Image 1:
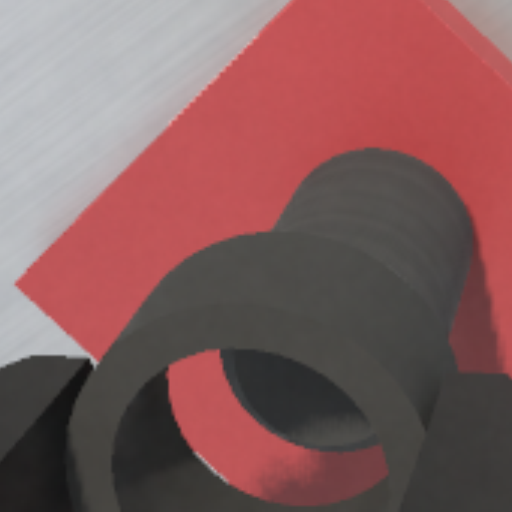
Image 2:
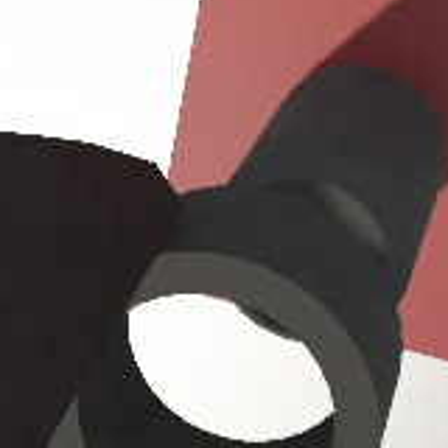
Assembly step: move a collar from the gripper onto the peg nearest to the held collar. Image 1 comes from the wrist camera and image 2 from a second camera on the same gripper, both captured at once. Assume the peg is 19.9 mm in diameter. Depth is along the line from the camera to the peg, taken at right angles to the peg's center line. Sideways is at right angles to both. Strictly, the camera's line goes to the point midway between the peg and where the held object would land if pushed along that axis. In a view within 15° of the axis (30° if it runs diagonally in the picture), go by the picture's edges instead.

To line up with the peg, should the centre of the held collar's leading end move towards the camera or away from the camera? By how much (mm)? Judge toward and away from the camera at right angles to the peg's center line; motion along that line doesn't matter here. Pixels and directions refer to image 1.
3.1 mm away
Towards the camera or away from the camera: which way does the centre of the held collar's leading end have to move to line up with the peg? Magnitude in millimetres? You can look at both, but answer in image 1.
3.1 mm away
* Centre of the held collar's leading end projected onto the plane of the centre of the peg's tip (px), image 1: (322, 327)
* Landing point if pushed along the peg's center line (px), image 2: (275, 274)
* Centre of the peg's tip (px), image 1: (322, 362)
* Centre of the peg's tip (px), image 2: (304, 258)
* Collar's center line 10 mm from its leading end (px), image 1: (253, 470)
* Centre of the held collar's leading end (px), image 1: (292, 390)
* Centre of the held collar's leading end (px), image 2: (245, 333)
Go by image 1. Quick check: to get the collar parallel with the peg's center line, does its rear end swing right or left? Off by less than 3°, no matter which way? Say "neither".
neither
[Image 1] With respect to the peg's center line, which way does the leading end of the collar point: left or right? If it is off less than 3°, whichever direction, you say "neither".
neither
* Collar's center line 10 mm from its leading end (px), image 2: (209, 407)
